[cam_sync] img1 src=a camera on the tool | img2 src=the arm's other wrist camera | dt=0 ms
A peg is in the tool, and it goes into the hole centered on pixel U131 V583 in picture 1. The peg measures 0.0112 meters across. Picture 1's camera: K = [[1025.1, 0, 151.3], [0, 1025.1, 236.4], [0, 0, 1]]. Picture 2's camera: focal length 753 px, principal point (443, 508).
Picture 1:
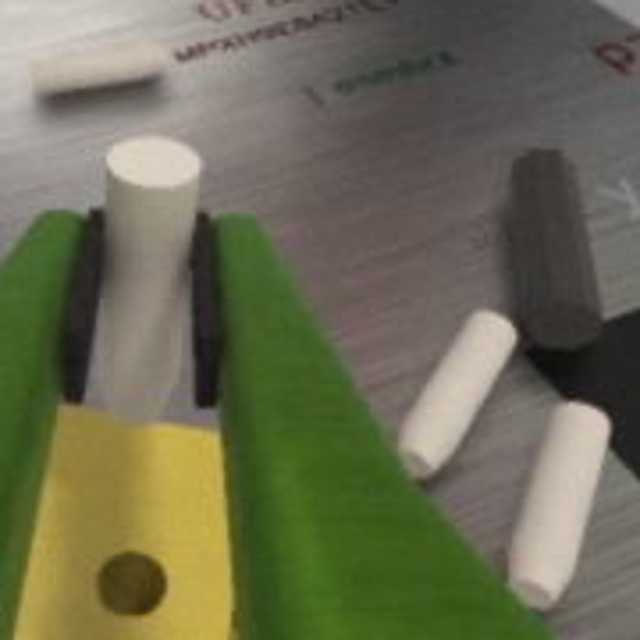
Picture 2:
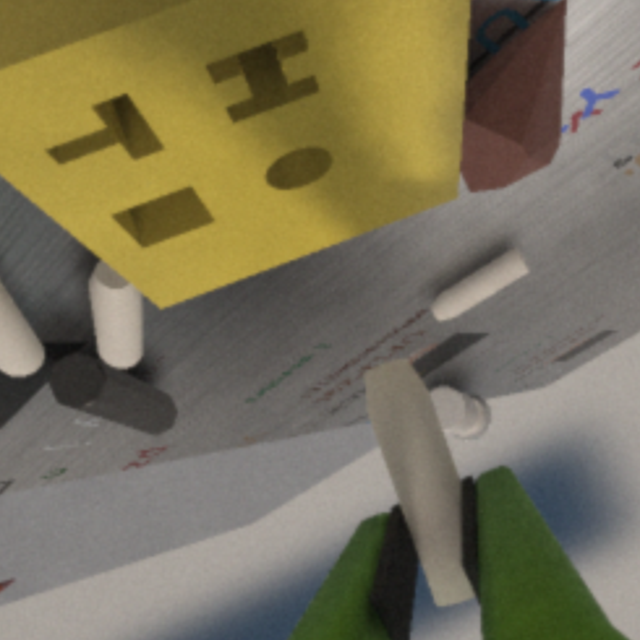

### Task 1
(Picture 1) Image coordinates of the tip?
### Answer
(135, 407)
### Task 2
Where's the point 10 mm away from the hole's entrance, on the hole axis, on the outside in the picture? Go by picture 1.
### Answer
(131, 549)
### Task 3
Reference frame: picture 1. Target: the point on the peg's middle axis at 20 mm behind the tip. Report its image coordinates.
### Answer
(143, 300)
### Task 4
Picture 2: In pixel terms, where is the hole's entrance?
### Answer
(299, 169)
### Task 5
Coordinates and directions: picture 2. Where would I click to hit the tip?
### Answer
(385, 366)
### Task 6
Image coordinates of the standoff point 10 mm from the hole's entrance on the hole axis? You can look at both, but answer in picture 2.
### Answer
(321, 226)
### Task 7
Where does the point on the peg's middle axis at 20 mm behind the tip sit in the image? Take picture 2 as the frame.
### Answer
(424, 476)
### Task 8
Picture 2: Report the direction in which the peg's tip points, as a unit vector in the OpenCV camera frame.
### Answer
[-0.33, -0.94, -0.07]
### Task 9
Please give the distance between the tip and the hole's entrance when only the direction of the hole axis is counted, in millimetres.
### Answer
33
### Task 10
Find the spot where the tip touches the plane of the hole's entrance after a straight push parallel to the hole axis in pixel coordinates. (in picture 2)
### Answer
(317, 191)
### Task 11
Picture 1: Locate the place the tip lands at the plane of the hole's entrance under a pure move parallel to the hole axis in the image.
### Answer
(133, 533)
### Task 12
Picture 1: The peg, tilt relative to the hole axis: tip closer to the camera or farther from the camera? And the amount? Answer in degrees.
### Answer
5 degrees closer
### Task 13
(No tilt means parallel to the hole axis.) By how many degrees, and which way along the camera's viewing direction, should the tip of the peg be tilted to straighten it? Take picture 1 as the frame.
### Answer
5° away from the camera
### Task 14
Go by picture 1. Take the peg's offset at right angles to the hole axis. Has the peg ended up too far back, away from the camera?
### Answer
Yes
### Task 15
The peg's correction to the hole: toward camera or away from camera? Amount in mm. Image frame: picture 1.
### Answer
Toward camera, 9 mm.
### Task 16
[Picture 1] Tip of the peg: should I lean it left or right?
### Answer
Right.
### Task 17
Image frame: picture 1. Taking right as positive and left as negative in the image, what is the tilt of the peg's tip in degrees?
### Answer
-3°
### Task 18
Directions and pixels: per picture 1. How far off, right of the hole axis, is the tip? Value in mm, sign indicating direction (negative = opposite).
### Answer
0
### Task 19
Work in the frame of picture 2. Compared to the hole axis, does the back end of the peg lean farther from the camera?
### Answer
Yes
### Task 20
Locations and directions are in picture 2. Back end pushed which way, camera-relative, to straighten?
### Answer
Toward the camera.
